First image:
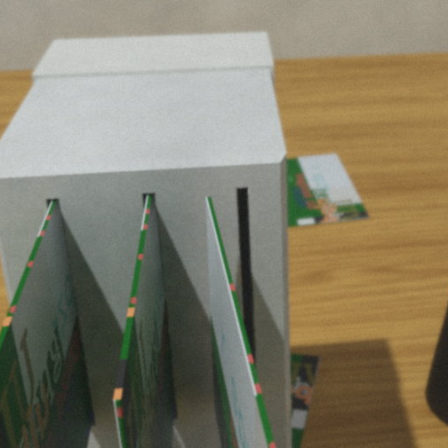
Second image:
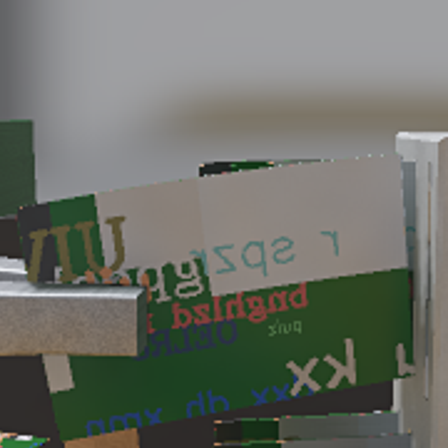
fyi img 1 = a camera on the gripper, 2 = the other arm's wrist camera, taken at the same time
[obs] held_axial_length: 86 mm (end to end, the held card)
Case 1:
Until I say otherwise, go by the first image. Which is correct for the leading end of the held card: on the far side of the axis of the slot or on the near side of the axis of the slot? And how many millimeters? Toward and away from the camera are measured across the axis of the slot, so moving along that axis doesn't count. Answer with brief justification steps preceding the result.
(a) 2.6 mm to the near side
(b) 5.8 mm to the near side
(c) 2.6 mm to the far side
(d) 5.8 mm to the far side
The first image: tip at (212, 310), slot at (247, 308)
The second image: tip at (407, 267), slot at (427, 284)
Let g be the gap along the axis, d the offset away from the first image's camera, and s the offset to the right in the first image
s ≈ -7.0 mm
In the first image it looks -0.1 mm out along the axis: 0.61 g + 0.79 d + 0.03 s = -0.1
In the second image it looks 4.7 mm out along the axis: 0.98 g + 0.05 d - 0.2 s = 4.7
Solving: g = 3.5 mm, d = -2.6 mm
So: a
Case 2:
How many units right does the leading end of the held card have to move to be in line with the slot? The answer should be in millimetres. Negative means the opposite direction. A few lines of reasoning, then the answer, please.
Tip at (212, 310), slot at (247, 308)
Gap along the axis ≈ 3.5 mm
Pushed straight in, it lands at (212, 300)
Its miss has a component of 35.1 px left
Scale that way ≈ 5.01 px/mm
Offset = 35.1 / 5.01 = 7.0 mm
So: 7.0
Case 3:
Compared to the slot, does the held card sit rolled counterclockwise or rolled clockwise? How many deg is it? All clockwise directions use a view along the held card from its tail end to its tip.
clockwise, 1°
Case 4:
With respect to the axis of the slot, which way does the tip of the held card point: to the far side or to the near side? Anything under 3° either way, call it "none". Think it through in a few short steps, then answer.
Tip at (212, 310)
30 mm back along its center line: (239, 436)
If it were straight, that would be at (212, 428)
The difference has a component of 12.0 px to the far side
At about 4.66 px/mm, that's 12.0 / 4.66 = 2.6 mm
Its tail end leans asin(2.6 / 30) = 5° that way, so its tip points to the near side
So: near side
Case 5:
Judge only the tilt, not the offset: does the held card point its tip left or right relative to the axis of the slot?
left
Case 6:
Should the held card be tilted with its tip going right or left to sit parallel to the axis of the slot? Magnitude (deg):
right, 8°
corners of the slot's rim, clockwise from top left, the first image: (236, 190), (248, 189), (257, 410), (247, 411)
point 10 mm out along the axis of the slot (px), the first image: (250, 340)
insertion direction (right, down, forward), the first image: [-0.12, -0.41, 0.91]
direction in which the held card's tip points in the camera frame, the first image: [-0.25, -0.47, 0.84]
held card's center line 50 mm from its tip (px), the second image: (194, 300)
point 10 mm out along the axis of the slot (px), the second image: (384, 285)
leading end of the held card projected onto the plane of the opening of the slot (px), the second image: (421, 267)
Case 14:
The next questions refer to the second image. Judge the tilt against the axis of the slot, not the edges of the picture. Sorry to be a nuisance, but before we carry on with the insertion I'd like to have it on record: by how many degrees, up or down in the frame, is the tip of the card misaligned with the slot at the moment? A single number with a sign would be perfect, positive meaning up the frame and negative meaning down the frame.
+7°
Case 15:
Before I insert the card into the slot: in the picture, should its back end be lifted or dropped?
Lifted
